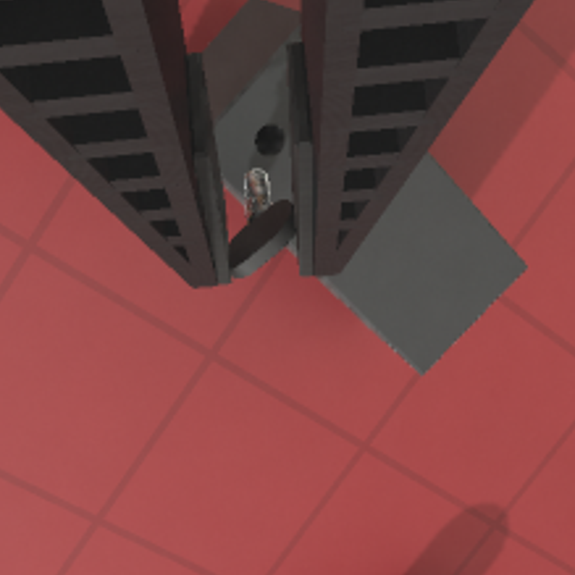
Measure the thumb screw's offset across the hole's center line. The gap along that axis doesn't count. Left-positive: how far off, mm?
2.8 mm
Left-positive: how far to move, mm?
-2.8 mm
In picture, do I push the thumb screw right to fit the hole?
Yes
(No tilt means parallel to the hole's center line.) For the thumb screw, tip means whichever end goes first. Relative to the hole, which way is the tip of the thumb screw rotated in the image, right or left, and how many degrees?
Right, 14 degrees
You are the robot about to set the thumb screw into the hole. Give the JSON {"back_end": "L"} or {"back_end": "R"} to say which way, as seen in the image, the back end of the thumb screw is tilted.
{"back_end": "L"}
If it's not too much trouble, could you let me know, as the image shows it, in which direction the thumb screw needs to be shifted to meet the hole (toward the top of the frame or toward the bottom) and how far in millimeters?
Toward the top of the frame, 5.5 mm
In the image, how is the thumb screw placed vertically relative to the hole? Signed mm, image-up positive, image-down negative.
-5.5 mm
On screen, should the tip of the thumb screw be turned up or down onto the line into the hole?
down
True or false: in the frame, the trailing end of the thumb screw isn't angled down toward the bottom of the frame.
False
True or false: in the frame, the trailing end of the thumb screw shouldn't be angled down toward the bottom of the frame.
True
